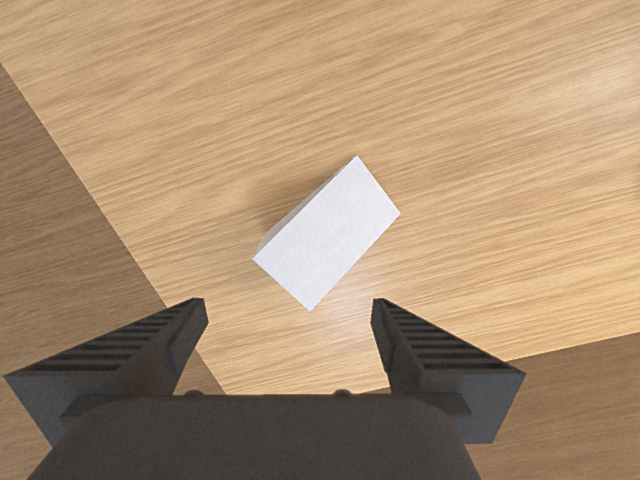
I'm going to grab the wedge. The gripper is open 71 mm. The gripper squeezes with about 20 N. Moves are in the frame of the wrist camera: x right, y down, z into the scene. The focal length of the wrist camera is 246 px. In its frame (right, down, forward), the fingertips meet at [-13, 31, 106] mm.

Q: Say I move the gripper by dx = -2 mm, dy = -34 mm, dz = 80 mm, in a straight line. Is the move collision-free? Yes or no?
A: No

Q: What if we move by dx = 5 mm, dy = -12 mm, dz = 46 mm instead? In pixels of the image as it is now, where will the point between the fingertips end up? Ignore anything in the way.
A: [307, 270]

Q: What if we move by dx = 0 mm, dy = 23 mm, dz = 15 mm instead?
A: [293, 347]

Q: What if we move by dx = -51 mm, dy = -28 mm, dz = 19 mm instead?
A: [194, 244]

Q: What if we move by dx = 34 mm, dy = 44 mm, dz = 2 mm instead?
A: [367, 408]
